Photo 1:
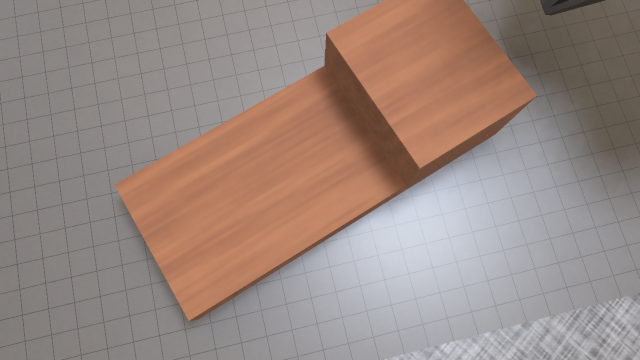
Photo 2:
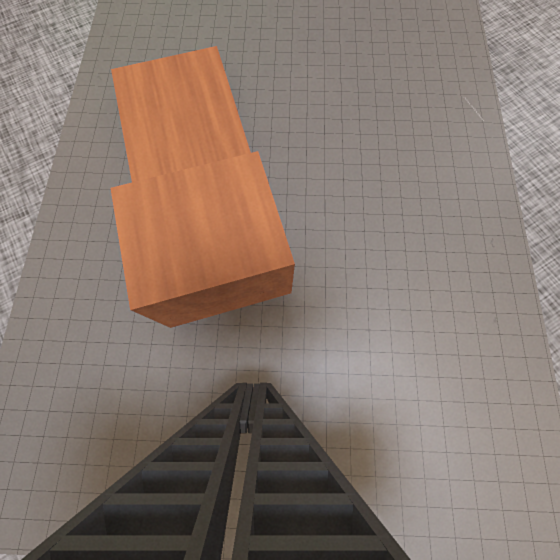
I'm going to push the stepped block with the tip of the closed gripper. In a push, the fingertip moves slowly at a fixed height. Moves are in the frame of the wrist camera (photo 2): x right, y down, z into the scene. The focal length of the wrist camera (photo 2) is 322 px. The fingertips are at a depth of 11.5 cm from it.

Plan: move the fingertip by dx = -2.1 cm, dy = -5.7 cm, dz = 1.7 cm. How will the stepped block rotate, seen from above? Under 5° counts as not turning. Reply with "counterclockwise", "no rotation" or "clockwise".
no rotation
